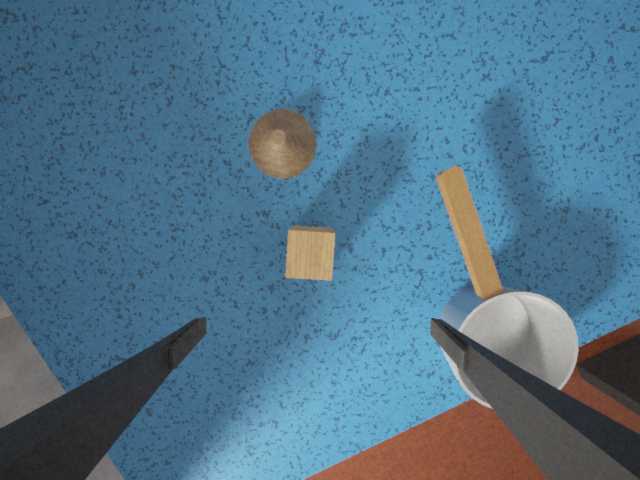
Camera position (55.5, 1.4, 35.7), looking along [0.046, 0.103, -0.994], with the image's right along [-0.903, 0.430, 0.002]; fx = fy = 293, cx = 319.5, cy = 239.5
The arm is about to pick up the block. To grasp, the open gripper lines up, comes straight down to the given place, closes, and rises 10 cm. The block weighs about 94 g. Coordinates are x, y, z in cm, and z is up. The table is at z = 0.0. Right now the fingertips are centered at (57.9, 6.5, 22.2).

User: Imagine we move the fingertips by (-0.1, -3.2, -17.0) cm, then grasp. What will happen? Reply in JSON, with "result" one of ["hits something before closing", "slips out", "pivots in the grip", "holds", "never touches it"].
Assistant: {"result": "holds"}

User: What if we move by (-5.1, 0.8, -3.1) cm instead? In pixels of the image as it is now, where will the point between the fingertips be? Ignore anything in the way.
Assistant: (403, 279)

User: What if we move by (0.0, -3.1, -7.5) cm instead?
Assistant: (300, 246)

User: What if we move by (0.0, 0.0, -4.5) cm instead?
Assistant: (318, 297)

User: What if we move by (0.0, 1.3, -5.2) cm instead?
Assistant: (327, 310)
